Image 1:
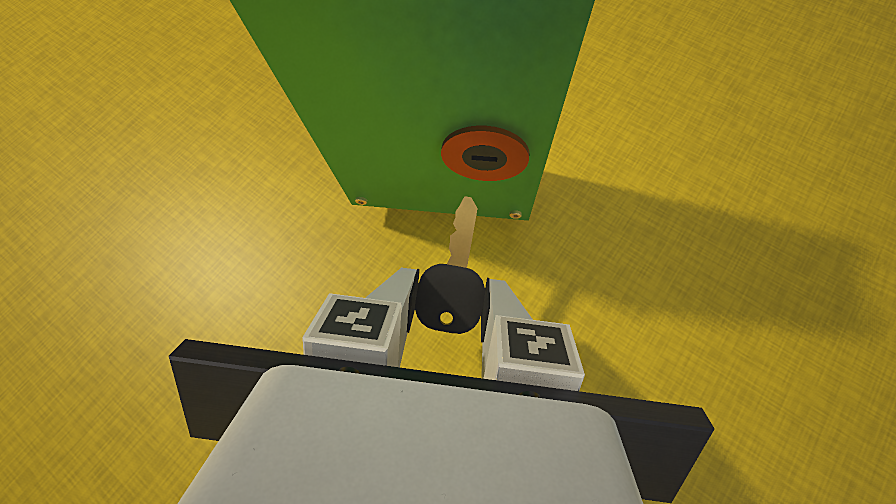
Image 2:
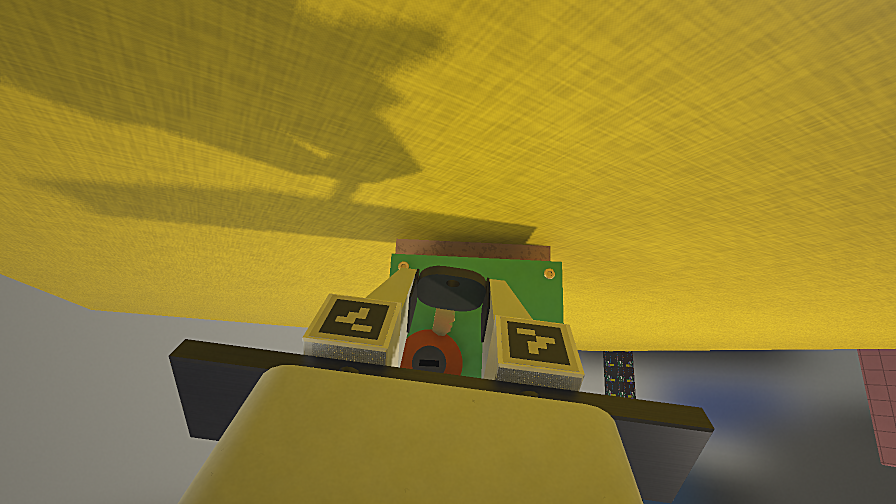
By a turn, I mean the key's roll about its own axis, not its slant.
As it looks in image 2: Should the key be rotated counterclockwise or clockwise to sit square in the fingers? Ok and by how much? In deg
Clockwise, 0.5°
